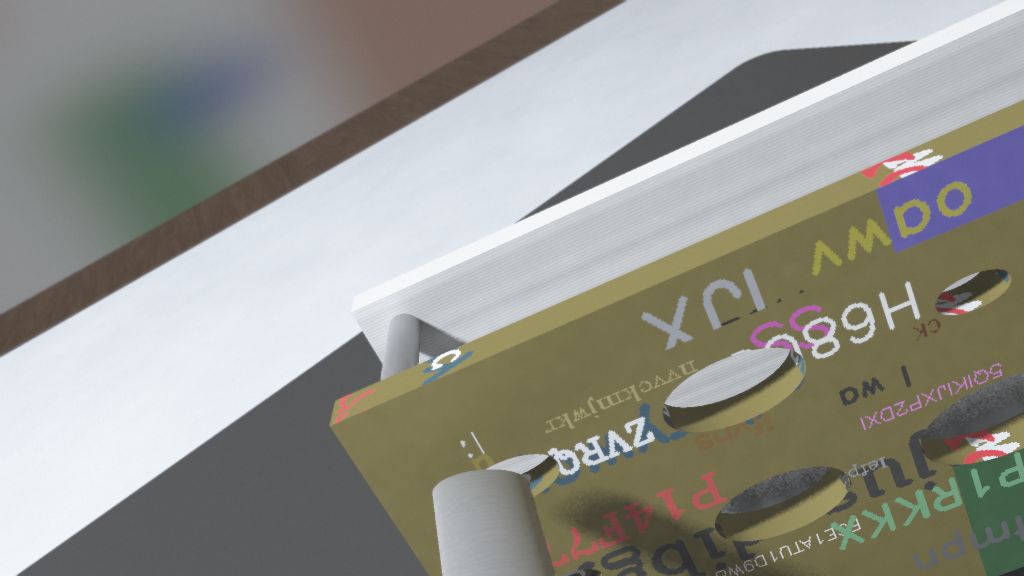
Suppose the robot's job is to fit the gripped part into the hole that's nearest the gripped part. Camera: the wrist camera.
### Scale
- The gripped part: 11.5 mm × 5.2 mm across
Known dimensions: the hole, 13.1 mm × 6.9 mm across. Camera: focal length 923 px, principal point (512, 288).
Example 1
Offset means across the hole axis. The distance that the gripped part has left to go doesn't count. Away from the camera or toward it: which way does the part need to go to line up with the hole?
away

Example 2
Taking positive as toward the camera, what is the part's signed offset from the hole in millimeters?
+4.3 mm

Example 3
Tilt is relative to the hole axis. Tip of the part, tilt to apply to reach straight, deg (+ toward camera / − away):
2°

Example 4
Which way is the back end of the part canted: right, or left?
It's canted right.

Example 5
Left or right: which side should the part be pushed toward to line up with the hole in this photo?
right

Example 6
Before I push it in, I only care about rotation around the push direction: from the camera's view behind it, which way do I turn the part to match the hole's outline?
Counterclockwise

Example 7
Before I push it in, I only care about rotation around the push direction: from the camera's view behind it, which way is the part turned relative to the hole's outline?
Clockwise
